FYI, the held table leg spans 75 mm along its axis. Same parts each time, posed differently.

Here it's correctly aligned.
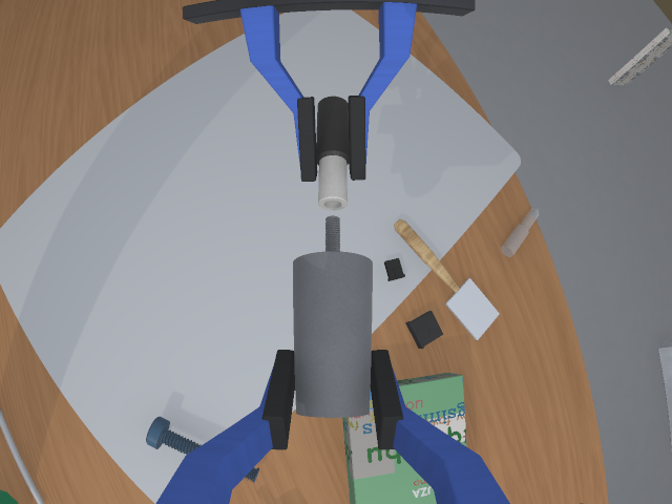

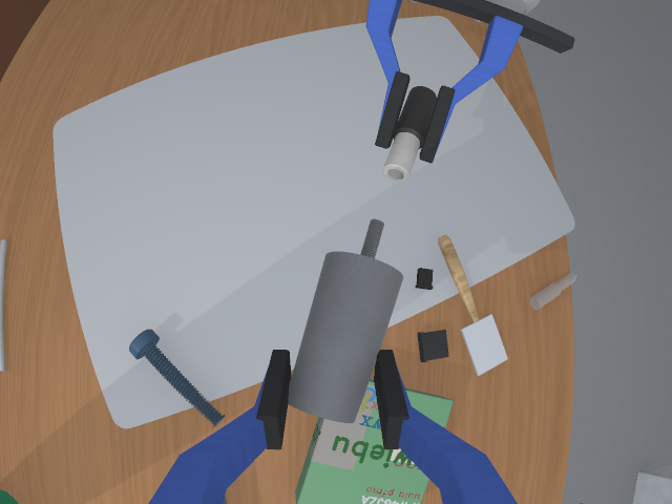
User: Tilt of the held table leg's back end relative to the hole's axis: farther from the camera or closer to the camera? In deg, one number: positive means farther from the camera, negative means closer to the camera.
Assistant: 5.5
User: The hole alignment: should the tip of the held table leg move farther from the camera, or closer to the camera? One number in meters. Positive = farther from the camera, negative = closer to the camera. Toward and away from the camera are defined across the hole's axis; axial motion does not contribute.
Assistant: 0.0012
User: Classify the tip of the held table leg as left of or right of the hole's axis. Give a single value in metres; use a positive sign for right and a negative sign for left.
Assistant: -0.0003
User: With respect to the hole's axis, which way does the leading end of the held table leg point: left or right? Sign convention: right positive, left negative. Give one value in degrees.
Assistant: -3.9

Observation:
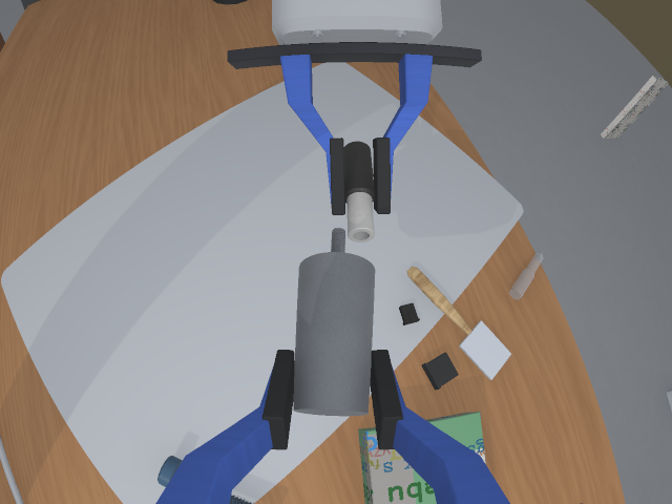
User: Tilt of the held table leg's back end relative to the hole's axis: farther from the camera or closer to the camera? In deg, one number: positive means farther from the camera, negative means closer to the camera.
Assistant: 0.1
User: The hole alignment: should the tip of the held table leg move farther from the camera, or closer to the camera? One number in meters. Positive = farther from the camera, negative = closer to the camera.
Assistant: 0.0058
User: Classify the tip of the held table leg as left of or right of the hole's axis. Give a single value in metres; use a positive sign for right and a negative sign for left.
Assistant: -0.0098
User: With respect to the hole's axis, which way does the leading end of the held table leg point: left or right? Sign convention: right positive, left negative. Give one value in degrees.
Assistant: 2.5

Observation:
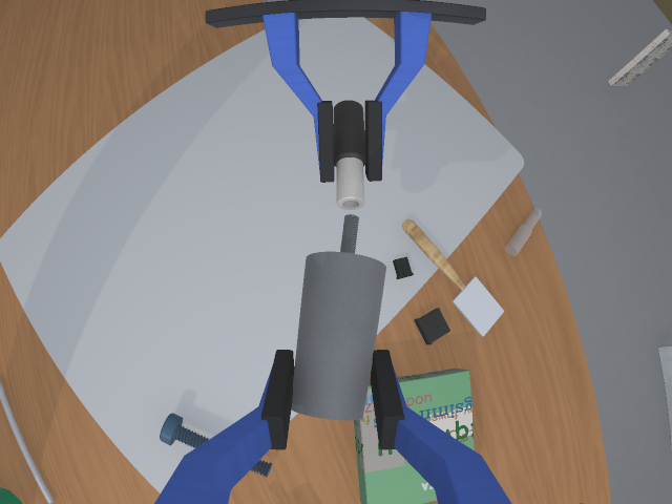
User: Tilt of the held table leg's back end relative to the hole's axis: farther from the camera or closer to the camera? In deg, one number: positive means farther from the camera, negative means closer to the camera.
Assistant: 2.5
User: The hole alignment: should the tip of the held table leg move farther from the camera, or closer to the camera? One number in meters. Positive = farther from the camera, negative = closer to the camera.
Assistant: 0.0087
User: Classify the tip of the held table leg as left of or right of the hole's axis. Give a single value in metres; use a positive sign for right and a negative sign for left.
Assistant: 0.0003
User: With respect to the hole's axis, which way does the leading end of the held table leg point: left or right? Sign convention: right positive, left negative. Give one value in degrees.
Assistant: 7.5

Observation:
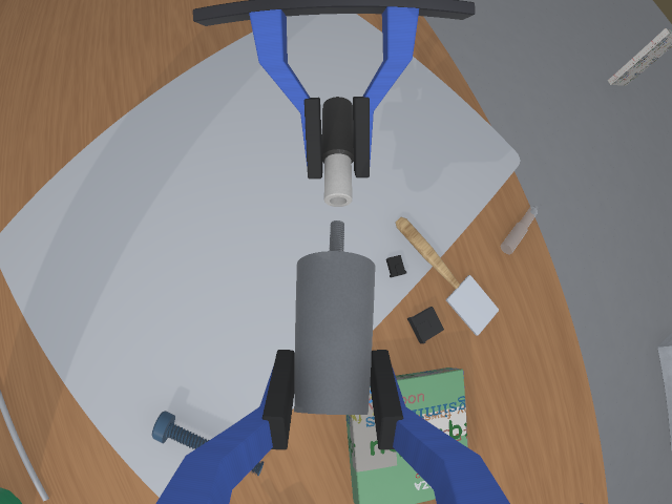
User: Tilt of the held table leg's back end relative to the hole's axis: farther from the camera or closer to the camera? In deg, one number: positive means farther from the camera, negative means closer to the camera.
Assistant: -4.5
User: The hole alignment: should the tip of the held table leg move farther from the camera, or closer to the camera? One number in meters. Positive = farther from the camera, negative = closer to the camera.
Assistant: 0.0000
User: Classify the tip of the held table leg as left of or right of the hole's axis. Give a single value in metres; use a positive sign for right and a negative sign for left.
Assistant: -0.0004
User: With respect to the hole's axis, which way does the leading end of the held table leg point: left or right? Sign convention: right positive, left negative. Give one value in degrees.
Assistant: 1.8

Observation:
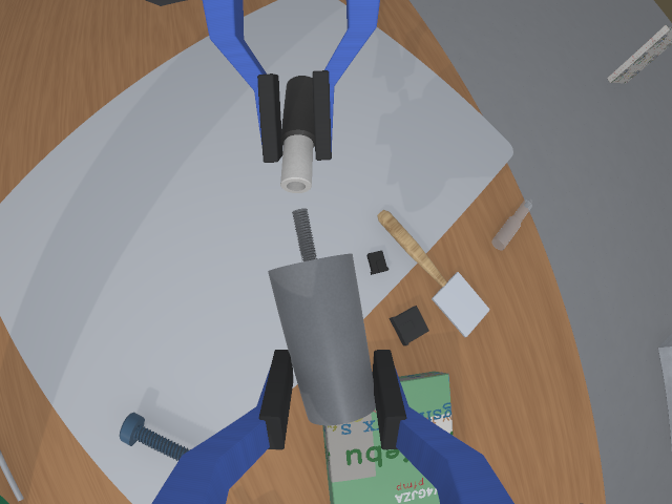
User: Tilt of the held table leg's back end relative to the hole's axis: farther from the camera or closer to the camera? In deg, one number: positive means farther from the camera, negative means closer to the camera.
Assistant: 14.0
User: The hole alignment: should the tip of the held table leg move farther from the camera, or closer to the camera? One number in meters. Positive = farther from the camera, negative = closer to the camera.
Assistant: 0.0030
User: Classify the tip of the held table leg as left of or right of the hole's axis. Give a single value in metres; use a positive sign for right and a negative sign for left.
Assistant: 0.0018
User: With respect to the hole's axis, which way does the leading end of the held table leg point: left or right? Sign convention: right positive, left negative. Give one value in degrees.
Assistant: -13.5

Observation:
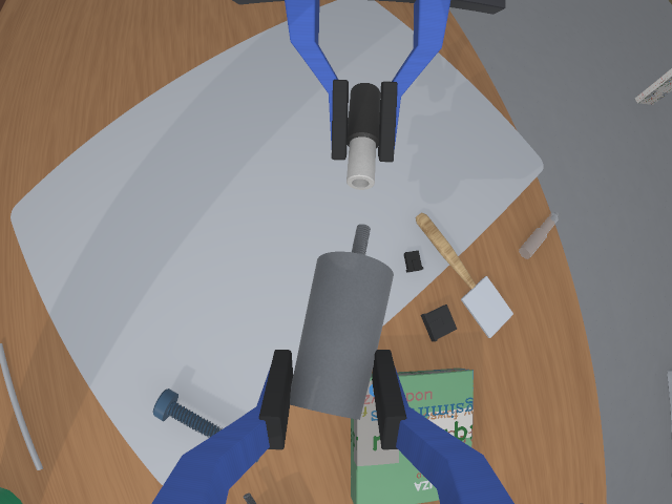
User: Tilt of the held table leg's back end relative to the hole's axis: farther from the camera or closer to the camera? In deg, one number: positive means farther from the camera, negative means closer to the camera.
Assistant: -5.6
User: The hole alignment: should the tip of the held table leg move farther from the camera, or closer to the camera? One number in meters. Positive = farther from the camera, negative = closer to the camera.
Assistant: -0.0052
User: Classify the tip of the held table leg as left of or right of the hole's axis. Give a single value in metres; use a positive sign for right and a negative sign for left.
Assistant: 0.0025
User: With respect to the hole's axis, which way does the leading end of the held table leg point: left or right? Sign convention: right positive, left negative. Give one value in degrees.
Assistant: 7.3
